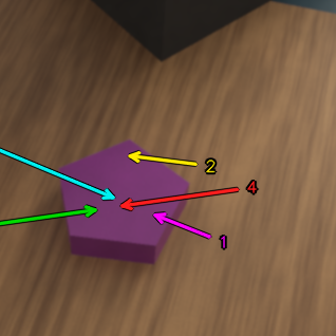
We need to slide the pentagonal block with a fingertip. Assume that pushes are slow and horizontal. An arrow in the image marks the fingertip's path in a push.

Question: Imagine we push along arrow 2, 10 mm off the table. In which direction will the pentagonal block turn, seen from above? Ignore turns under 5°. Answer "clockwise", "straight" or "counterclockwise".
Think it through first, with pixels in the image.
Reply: The push goes from (195, 164) to (130, 155).
In the image, it goes mostly left.
The center of mass is at (120, 202).
The push's line passes above the center of mass.
Pushing left, above the center of mass, turns it counterclockwise.
Answer: counterclockwise
